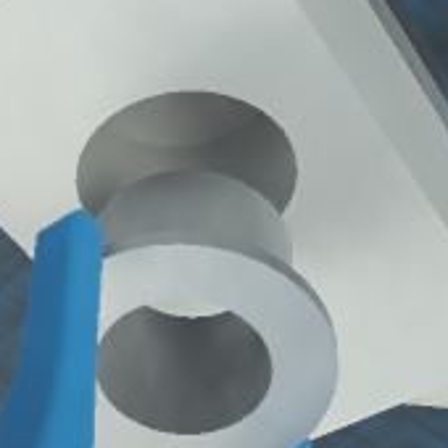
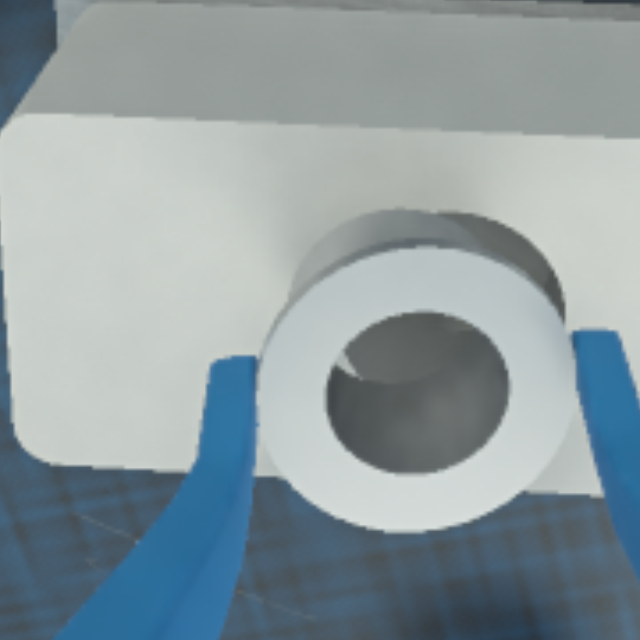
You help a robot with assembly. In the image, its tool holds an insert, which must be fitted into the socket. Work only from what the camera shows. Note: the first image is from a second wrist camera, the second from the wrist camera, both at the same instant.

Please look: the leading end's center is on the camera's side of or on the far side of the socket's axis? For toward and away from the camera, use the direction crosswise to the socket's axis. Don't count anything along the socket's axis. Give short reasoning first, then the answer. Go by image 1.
Image 1: leading end at [190, 255], socket at [186, 179]
Image 2: leading end at [395, 308], socket at [449, 317]
Let g be the gap along the axis, d the offset away from image 1's camera, and s the offset to the right in image 1
s ≈ -0.3 mm
In image 1 it looks 7.7 mm out along the axis: 0.66 g + 0.75 d = 7.7
In image 2 it looks -0.6 mm out along the axis: 0.45 g - 0.42 d + 0.79 s = -0.6
Solving: g = 4.8 mm, d = 6.0 mm
So: far side
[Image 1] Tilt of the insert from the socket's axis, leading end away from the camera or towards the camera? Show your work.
If it were straight, the insert would be seen about 44° from end-on
It's seen about 37° from end-on
Its tail end leans 44 - 37 = 7° towards the camera, so its leading end points away from the camera
So: away
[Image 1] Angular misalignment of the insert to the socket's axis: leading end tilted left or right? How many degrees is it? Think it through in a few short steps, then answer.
Leading end at [190, 255]
10 mm back along its center line: [186, 318]
If it were straight, that would be at [196, 328]
The difference has a component of 9.0 px left
At about 10.45 px/mm, that's 9.0 / 10.45 = 0.9 mm
Its tail end leans asin(0.9 / 10) = 5° that way, so its leading end points right
So: right, 5°
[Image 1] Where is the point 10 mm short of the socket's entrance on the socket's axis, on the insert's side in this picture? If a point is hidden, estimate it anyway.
[192, 247]
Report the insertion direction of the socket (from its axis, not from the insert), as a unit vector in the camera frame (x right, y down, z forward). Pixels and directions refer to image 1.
[-0.04, -0.61, 0.79]
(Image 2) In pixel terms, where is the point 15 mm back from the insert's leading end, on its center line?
[414, 383]
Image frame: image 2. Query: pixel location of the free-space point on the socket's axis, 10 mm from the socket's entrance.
[448, 365]
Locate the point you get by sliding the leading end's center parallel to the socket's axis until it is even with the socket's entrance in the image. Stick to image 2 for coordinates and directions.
[397, 287]
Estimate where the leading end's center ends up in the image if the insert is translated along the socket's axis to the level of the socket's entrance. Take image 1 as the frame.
[187, 223]
